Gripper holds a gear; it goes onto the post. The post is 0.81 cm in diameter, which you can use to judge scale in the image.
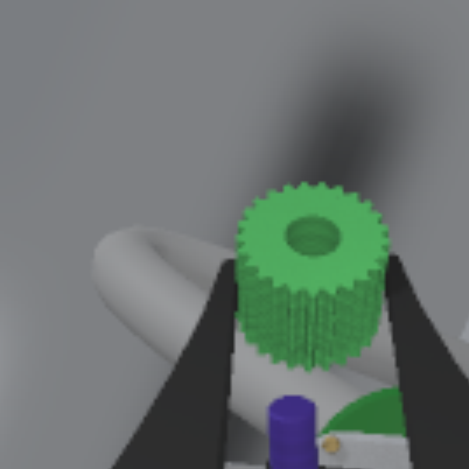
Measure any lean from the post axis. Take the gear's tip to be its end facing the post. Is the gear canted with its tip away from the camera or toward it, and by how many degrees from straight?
Tip away from the camera, 24°
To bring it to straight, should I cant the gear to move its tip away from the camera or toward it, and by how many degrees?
Tip toward the camera, 24°
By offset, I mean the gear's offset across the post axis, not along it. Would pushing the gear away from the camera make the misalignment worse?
Yes
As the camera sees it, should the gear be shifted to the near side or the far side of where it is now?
the near side
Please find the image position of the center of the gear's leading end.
(308, 314)
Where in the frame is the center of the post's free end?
(291, 406)
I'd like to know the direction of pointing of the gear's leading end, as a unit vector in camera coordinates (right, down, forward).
[-0.05, 0.70, 0.71]
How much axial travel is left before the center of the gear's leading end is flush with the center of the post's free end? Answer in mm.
16 mm
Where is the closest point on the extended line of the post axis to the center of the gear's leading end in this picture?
(287, 321)
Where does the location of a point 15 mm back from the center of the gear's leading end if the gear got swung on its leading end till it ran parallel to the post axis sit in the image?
(305, 227)
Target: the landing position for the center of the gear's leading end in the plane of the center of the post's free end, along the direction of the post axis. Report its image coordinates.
(311, 398)
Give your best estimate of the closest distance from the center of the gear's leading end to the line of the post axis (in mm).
4 mm
